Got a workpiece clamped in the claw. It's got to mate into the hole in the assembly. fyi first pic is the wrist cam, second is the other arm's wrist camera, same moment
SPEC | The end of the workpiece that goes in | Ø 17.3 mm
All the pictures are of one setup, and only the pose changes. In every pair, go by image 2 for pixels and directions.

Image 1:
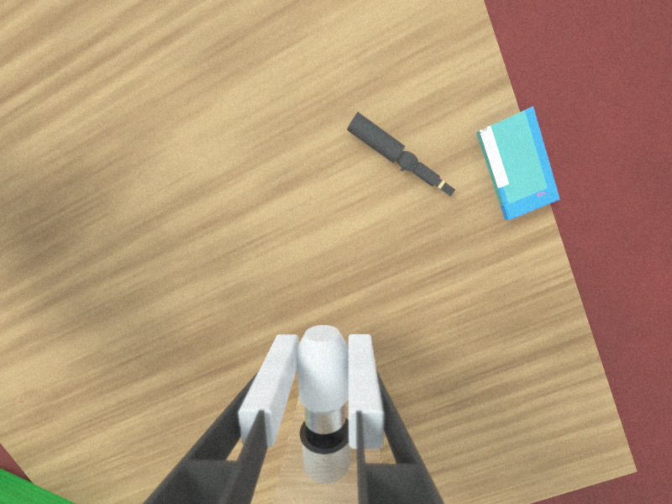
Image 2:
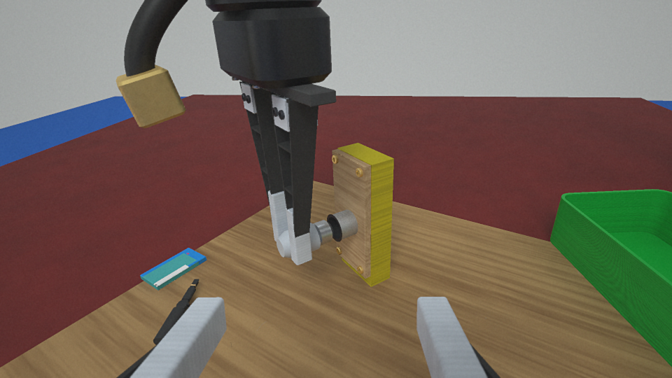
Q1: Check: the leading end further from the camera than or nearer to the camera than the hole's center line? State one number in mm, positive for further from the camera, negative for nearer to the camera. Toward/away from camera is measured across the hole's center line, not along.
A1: 0

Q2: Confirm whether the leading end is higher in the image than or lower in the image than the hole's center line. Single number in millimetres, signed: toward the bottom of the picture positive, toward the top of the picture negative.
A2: 0

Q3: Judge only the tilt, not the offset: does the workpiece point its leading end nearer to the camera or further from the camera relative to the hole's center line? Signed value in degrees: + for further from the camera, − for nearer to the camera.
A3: 0
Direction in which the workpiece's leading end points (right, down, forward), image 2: [0.85, -0.26, 0.46]

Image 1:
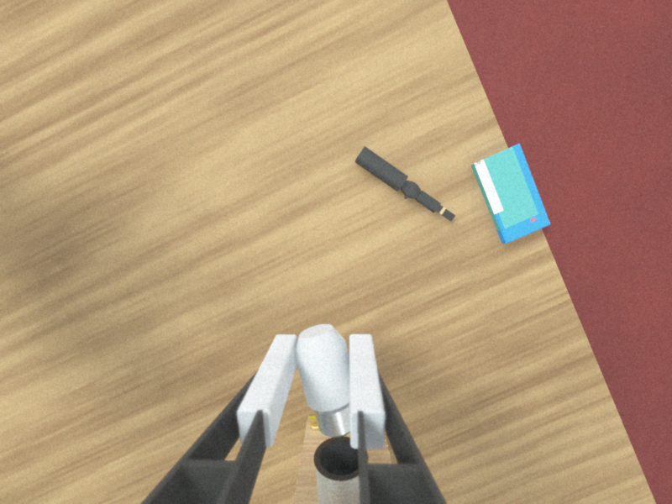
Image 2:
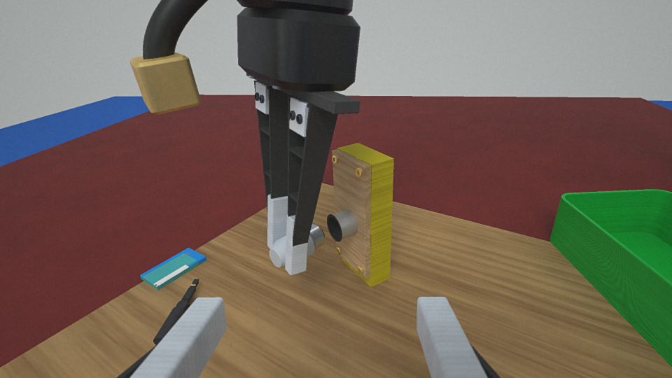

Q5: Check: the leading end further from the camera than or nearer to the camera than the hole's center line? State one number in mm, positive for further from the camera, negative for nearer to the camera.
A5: 0

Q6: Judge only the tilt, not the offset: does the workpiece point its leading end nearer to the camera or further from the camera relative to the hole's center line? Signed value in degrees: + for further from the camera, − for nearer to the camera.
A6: +10
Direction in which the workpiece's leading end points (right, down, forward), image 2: [0.71, -0.34, 0.62]

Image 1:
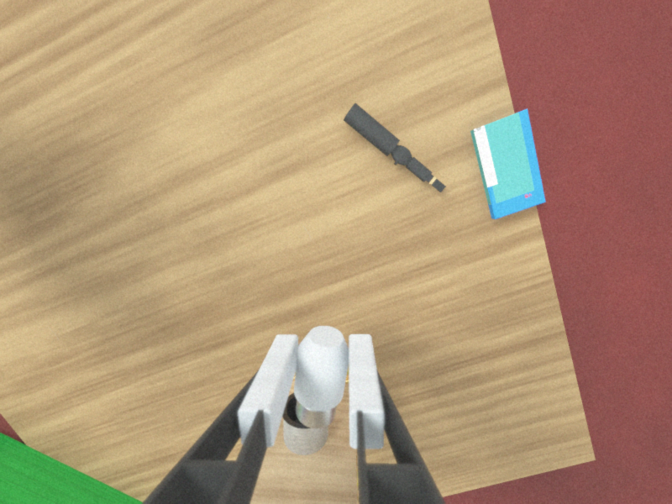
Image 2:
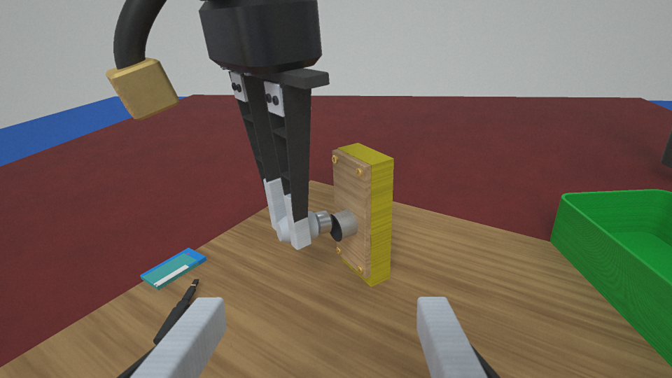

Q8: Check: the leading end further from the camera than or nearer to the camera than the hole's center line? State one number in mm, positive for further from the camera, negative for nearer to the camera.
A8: +1

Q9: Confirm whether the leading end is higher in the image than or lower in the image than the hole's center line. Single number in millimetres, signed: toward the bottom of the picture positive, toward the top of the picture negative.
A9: -6

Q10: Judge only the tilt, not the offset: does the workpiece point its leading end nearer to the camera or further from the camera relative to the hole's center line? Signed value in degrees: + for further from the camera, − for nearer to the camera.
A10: -2
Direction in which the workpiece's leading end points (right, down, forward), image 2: [0.89, -0.16, 0.42]
